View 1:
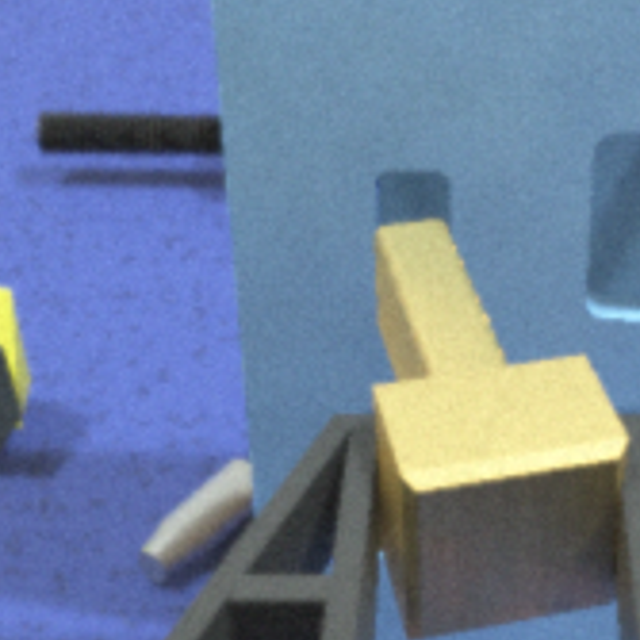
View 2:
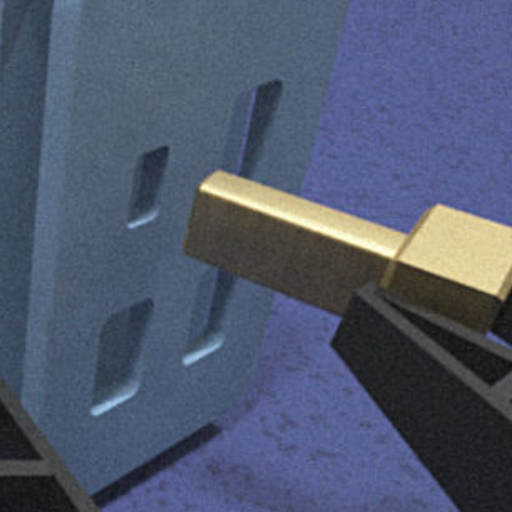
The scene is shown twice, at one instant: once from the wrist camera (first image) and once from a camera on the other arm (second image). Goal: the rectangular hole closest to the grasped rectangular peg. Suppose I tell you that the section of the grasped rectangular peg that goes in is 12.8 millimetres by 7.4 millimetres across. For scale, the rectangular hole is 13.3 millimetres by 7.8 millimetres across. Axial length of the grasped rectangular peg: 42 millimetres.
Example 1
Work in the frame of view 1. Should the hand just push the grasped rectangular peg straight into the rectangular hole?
Not yet. Swing the grasped rectangular peg's tail end 15° left, pivoting on its leading end. Then push it straight in.
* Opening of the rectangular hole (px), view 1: [414, 226]
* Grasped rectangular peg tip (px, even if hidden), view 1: [410, 272]
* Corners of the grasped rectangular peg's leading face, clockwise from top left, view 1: [381, 229], [436, 222], [437, 313], [384, 321]
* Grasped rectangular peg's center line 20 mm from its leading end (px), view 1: [455, 388]
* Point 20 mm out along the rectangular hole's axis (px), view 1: [404, 324]
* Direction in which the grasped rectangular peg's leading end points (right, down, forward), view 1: [-0.25, -0.54, 0.80]
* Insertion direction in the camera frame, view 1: [0.00, -0.51, 0.86]
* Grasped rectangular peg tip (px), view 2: [196, 211]
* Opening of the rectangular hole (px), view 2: [148, 187]
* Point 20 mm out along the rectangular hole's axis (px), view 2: [253, 237]
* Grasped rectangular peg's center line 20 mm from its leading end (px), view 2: [327, 259]
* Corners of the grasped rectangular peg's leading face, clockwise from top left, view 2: [196, 187], [212, 173], [197, 233], [181, 248]
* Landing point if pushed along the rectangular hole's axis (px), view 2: [148, 187]
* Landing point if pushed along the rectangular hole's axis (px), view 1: [414, 227]

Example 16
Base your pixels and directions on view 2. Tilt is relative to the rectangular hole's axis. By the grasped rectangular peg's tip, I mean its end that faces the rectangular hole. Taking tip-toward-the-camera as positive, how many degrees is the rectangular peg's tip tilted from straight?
14 degrees

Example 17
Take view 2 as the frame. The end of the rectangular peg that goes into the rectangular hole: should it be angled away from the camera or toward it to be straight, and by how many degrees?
Away from the camera, 14°
